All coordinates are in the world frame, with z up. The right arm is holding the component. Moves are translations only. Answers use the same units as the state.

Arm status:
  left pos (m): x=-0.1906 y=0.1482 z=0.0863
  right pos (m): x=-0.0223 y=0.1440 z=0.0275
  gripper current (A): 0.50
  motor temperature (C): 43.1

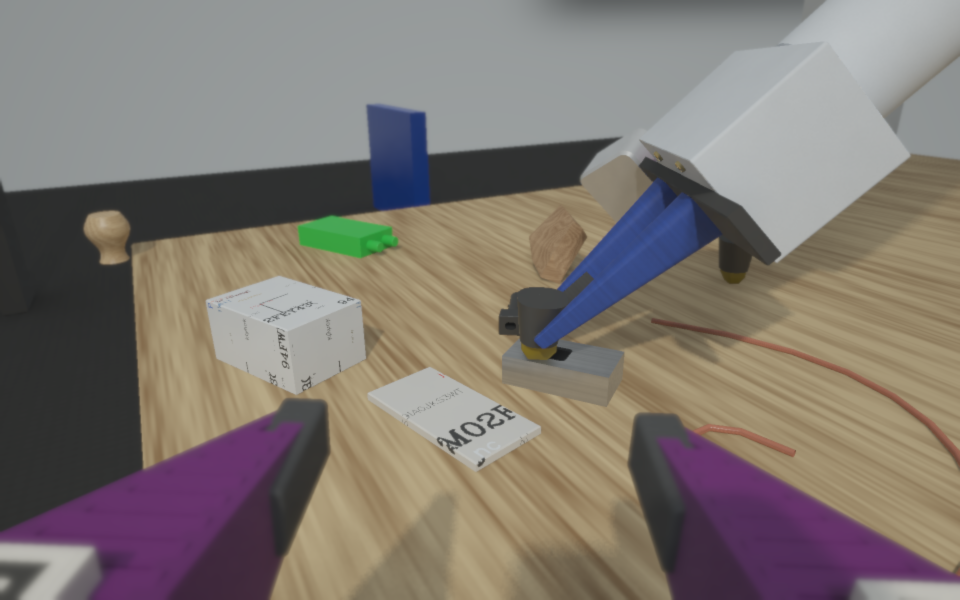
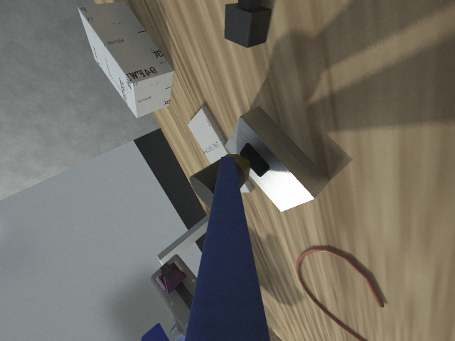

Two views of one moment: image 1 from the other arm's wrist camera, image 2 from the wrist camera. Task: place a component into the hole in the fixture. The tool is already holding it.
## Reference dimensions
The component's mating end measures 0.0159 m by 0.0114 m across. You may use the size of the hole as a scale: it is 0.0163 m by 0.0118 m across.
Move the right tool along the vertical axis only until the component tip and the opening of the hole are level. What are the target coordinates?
x=-0.0223 y=0.1440 z=0.0269
